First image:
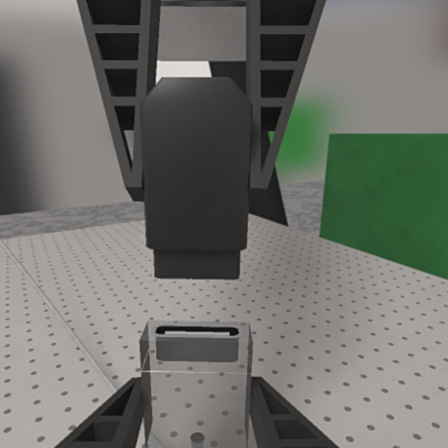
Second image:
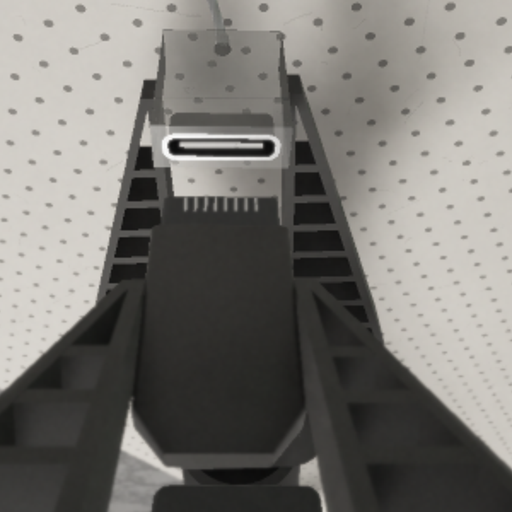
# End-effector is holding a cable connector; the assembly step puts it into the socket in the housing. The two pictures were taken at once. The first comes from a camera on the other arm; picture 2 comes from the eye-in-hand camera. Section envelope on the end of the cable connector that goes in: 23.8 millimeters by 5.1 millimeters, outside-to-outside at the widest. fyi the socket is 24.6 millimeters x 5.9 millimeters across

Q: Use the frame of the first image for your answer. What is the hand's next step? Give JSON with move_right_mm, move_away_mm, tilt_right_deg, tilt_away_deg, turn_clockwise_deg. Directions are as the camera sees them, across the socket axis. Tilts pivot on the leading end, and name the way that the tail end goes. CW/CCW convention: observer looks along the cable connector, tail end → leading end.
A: {"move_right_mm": 0.0, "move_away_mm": 0.0, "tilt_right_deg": 0, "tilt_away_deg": 0, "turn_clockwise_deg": 0}

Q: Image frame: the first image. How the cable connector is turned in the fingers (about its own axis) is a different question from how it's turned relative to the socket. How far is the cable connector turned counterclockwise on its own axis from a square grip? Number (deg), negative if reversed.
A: 0
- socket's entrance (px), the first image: (197, 330)
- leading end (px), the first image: (197, 276)
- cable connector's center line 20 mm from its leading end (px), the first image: (197, 205)
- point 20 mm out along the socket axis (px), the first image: (197, 266)
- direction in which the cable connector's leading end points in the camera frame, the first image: [-0.01, 0.95, 0.31]
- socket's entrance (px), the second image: (221, 147)
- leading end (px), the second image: (220, 204)
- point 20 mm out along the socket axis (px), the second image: (220, 215)
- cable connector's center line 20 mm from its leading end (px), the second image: (219, 286)
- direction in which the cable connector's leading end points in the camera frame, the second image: [-0.01, -0.66, 0.75]
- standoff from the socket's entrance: 16.9 mm
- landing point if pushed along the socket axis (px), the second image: (221, 147)
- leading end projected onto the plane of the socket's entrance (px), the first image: (197, 330)
